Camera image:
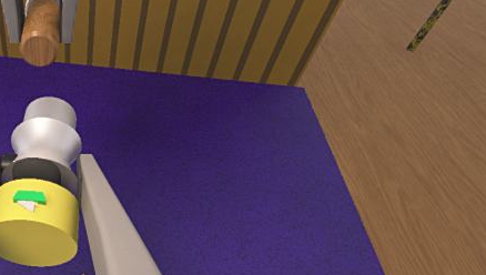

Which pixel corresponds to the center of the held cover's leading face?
(50, 117)
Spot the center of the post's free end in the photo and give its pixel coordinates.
(38, 51)
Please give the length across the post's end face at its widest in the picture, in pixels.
33 px
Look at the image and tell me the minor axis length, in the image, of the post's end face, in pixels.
30 px
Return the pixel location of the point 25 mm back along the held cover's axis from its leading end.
(45, 148)
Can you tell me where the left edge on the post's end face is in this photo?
(22, 49)
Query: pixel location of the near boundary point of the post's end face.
(40, 35)
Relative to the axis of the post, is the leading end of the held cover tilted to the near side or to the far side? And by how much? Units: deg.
near side, 1 deg
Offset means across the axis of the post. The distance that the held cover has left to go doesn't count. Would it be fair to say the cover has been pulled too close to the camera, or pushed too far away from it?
pushed
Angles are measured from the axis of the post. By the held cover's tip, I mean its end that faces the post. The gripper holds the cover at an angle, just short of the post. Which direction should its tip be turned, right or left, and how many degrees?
Left, 3 degrees
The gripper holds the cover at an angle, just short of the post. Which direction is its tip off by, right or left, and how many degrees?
Right, 3 degrees
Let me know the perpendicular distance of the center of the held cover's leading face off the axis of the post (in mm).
19 mm
